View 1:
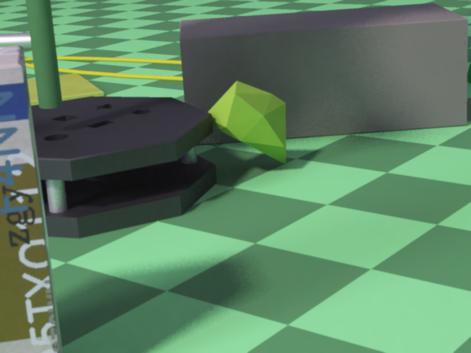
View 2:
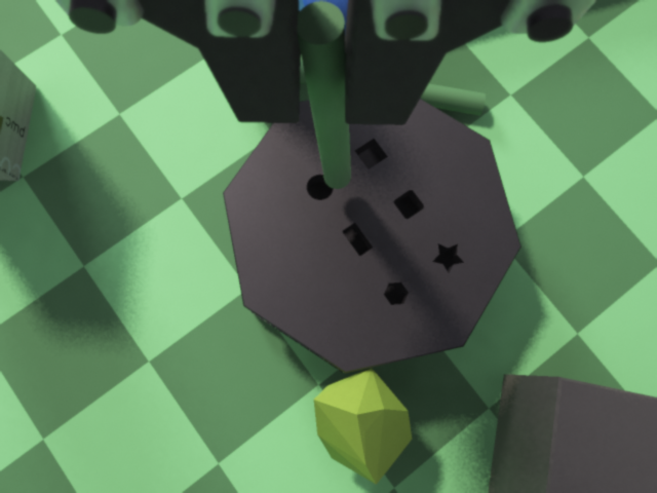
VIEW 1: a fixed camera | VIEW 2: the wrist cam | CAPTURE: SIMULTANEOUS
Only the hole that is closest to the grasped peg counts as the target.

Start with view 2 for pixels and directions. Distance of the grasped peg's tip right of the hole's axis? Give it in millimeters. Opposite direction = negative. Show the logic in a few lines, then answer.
Bottom at (337, 175), hole at (320, 187)
Gap along the axis ≈ 8.8 mm
Pushed straight in, it lands at (336, 186)
Its miss has a component of 16.5 px right
Scale that way ≈ 3.72 px/mm
Offset = 16.5 / 3.72 = 4.4 mm
=> 4.4
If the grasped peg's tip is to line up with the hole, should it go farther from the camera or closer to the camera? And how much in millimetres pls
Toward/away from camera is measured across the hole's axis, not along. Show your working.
View 2: bottom at (337, 175), hole at (320, 187)
View 1: bottom at (50, 105), hole at (56, 137)
Let g be the gap along the axis, d the offset away from view 2's camera, and s the offset to the right in view 2
s ≈ 4.4 mm
In view 2 it looks 2.9 mm out along the axis: 0.31 g + 0.95 d - 0.05 s = 2.9
In view 1 it looks 9.6 mm out along the axis: 0.97 g + 0.24 s = 9.6
Solving: g = 8.8 mm, d = 0.4 mm
=> 0.4 mm closer
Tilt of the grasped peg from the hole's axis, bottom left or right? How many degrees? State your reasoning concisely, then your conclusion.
Bottom at (337, 175)
50 mm back along its center line: (326, 76)
If it were straight, that would be at (347, 77)
The difference has a component of 21.1 px left
At about 5.98 px/mm, that's 21.1 / 5.98 = 3.5 mm
Its tail end leans asin(3.5 / 50) = 4° that way, so its bottom points right
=> 4° right
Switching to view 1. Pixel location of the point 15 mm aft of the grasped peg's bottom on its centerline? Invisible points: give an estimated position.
(44, 55)
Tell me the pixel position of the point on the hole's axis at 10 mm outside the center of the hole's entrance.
(52, 104)
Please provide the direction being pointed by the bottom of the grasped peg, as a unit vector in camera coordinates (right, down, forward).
[0.05, 0.93, 0.36]
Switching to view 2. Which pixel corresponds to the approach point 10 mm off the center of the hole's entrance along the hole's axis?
(320, 174)
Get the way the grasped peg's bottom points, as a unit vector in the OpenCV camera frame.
[0.05, 0.22, 0.97]
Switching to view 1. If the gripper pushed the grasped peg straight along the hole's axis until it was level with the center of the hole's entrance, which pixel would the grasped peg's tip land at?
(54, 134)
